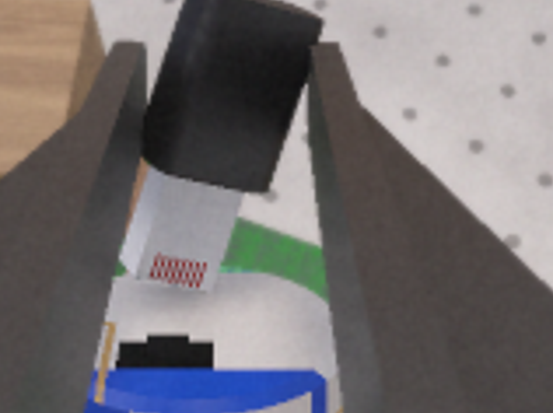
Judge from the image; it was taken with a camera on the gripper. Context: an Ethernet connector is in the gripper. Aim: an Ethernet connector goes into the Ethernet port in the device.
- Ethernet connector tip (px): (164, 276)
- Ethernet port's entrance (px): (165, 355)
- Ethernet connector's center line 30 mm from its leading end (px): (235, 67)
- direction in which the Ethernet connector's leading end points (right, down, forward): [-0.32, 0.95, 0.03]
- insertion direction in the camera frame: [0.00, 0.99, 0.15]
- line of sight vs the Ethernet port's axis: 63°
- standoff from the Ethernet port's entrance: 3.5 mm
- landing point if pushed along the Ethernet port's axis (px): (164, 301)
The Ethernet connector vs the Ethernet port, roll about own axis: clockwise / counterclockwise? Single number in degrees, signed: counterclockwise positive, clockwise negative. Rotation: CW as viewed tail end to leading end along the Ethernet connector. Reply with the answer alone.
22
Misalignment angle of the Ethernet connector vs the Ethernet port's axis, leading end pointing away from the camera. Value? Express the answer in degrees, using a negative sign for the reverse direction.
-6
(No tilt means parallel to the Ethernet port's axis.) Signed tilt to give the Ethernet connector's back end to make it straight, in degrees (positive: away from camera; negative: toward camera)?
-6°
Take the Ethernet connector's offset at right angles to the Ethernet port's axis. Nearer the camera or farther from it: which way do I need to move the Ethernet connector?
Nearer the camera.
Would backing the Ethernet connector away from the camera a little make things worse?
Yes
